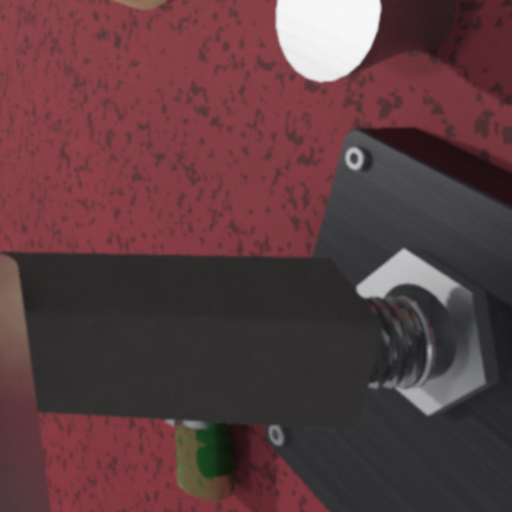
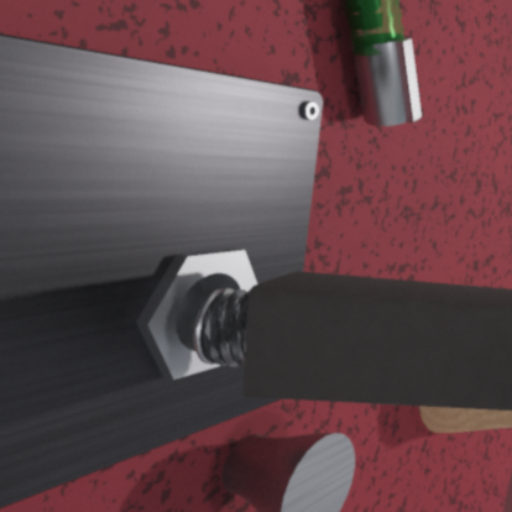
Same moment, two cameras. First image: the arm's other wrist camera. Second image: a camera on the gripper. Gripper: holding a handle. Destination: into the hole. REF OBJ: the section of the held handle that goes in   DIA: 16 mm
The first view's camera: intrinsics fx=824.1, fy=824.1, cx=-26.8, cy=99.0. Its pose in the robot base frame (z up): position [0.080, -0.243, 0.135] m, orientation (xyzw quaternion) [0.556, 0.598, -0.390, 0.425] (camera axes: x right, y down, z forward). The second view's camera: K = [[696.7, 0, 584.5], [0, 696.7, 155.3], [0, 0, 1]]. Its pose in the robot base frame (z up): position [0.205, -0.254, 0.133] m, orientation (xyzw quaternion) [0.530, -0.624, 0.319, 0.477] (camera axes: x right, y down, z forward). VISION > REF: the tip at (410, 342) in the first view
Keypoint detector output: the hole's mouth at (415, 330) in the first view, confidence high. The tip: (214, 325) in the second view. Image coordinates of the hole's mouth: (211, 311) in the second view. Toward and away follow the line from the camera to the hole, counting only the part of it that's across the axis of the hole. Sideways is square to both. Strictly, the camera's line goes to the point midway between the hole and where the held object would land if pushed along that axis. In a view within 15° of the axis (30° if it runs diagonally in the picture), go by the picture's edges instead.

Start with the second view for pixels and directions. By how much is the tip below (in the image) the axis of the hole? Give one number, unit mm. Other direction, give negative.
2.6

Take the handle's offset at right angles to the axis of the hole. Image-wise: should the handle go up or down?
Up

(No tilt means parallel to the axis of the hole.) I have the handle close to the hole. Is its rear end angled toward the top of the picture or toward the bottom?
Top

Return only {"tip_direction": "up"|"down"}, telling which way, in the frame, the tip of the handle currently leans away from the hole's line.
{"tip_direction": "down"}

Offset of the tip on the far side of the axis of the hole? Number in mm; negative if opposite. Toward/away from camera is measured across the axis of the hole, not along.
-3.5

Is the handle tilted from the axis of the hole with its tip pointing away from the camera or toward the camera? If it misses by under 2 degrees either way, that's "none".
toward
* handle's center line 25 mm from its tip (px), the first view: (271, 337)
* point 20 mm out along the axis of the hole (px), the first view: (328, 342)
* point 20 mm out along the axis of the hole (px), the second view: (282, 329)
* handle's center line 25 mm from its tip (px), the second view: (331, 333)
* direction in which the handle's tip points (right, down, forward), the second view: [-1.00, -0.06, 0.04]
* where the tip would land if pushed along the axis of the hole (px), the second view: (193, 320)
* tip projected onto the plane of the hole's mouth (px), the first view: (435, 339)

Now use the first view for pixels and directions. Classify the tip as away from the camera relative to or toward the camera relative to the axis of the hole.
toward

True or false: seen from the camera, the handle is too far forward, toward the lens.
True
